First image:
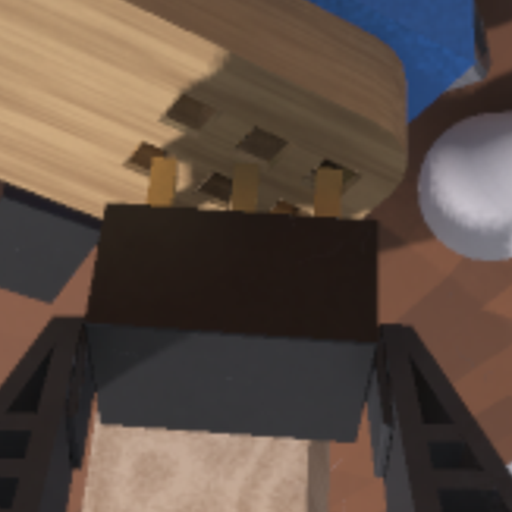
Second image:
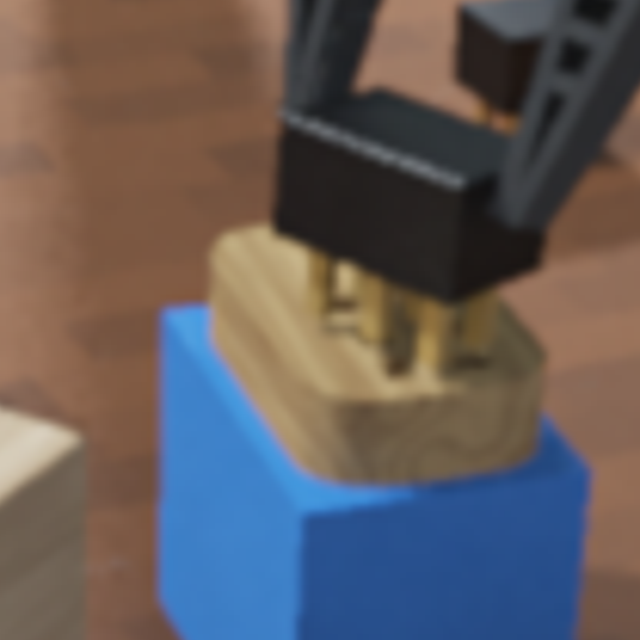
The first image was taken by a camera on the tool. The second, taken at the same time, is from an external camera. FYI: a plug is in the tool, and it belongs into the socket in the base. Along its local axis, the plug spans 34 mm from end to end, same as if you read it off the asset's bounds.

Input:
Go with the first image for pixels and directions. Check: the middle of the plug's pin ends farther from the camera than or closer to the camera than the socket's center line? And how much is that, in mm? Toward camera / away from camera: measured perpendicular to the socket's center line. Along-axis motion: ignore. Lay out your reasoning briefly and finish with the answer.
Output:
The first image: leading end at (245, 199), socket at (241, 170)
The second image: leading end at (398, 328), socket at (409, 330)
Let g be the gap along the axis, d the offset away from the first image's camera, and s the offset to the right in the first image
s ≈ 1.0 mm
In the first image it looks 4.2 mm out along the axis: 0.77 g + 0.63 d = 4.2
In the second image it looks 0.2 mm out along the axis: 0.89 g - 0.35 d - 0.29 s = 0.2
Solving: g = 2.1 mm, d = 4.0 mm
Answer: farther, 4.0 mm

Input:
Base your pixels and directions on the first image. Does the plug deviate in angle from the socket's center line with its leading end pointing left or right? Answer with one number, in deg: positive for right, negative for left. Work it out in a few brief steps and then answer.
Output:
Leading end at (245, 199)
30 mm back along its center line: (230, 363)
If it were straight, that would be at (231, 372)
The difference has a component of 1.7 px left
At about 7.28 px/mm, that's 1.7 / 7.28 = 0.2 mm
Its tail end leans asin(0.2 / 30) = 0° that way
Answer: 0

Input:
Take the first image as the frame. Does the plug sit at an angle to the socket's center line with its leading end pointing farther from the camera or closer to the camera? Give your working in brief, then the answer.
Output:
If it were straight, the plug would be seen about 52° from end-on
It's seen about 48° from end-on
Its tail end leans 52 - 48 = 4° closer to the camera, so its leading end points farther from the camera
Answer: farther

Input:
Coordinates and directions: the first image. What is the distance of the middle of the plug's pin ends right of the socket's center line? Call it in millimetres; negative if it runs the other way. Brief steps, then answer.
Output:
Leading end at (245, 199), socket at (241, 170)
Gap along the axis ≈ 2.2 mm
Pushed straight in, it lands at (246, 188)
Its miss has a component of 6.6 px right
Scale that way ≈ 6.63 px/mm
Offset = 6.6 / 6.63 = 1.0 mm
Answer: 1.0

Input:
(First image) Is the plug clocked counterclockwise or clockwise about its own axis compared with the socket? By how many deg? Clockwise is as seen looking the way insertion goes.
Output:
counterclockwise, 30 degrees

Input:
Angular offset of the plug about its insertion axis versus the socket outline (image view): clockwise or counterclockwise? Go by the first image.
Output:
counterclockwise
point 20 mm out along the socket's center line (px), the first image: (232, 282)
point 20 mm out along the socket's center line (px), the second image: (416, 220)
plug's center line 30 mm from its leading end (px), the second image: (417, 155)
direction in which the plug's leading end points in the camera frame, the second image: [-0.12, 0.87, 0.48]
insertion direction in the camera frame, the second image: [-0.07, 0.84, 0.54]
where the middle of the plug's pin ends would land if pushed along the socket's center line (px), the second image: (397, 340)

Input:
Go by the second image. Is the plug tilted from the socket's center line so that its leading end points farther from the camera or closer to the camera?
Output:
closer

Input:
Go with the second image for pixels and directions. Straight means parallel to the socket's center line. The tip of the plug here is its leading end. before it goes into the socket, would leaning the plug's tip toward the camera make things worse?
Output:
yes
